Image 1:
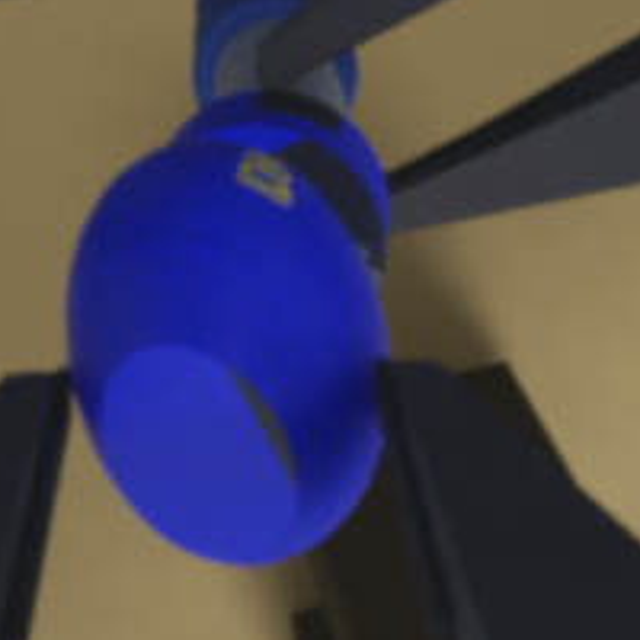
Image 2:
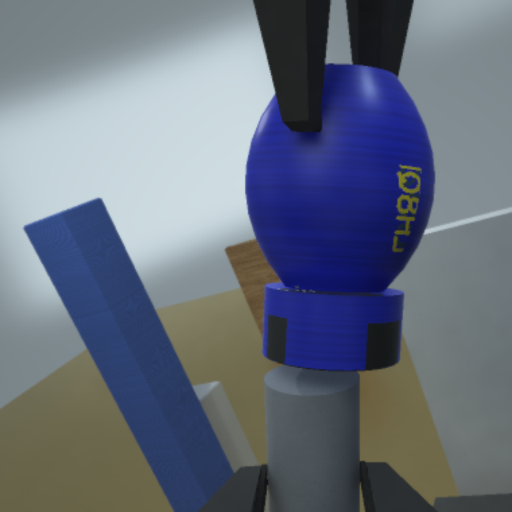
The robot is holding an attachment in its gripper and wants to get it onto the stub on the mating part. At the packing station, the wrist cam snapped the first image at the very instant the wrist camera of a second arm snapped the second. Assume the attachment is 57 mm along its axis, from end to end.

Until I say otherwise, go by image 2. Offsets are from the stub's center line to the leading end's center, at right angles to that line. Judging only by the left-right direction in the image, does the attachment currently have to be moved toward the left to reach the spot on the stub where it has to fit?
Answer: Yes
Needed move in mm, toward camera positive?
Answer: 1.8 mm
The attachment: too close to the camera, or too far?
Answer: Too far
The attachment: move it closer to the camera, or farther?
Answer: Closer
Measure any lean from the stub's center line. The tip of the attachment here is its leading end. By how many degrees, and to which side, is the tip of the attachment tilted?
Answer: 4° to the left
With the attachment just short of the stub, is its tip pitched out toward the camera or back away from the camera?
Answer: Out toward the camera
